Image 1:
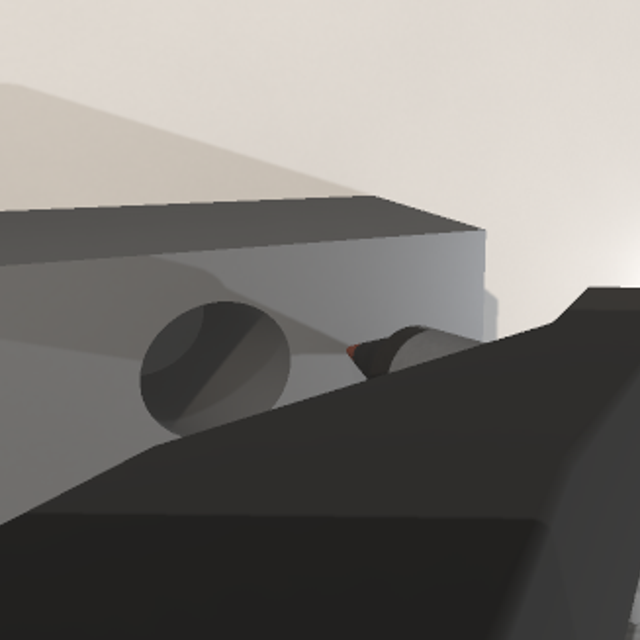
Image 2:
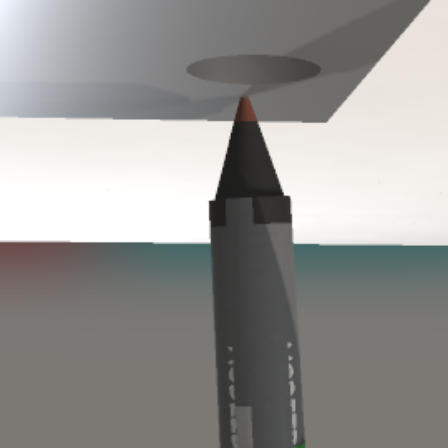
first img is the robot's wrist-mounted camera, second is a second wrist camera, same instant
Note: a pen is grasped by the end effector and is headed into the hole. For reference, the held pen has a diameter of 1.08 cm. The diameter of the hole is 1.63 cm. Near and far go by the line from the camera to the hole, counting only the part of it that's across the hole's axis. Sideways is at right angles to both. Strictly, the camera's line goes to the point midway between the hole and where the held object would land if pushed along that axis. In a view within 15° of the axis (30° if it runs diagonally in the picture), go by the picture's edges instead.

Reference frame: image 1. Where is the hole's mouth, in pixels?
[219, 371]
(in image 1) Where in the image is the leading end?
[350, 350]
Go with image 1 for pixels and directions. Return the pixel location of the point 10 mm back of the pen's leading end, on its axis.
[395, 365]
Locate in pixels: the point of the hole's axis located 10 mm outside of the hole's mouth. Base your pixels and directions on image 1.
[255, 395]
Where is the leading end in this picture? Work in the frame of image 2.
[244, 97]
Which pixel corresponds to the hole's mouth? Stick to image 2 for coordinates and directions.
[253, 70]
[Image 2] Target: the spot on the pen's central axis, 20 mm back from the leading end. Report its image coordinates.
[252, 249]
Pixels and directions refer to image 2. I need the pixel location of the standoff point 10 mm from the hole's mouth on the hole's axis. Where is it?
[253, 153]
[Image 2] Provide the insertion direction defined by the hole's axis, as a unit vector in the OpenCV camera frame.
[0.00, -0.96, 0.27]
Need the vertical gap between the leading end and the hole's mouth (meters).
0.0002
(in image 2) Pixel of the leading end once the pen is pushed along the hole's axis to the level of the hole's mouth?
[244, 95]
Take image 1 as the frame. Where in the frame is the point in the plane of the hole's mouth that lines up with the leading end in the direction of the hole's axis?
[349, 349]
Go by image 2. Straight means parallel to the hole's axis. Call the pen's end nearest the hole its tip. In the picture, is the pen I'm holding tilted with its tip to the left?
Yes
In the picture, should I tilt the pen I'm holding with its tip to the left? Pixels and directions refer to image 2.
No
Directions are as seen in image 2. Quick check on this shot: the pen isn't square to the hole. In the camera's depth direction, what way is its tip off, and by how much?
Toward the camera, 4°
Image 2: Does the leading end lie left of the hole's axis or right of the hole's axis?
Left
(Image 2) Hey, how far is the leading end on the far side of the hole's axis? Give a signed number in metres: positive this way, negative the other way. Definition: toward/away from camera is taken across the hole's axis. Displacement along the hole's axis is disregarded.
0.0154
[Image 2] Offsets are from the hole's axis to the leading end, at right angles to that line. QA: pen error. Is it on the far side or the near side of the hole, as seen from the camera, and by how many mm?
Far side, 15.4 mm
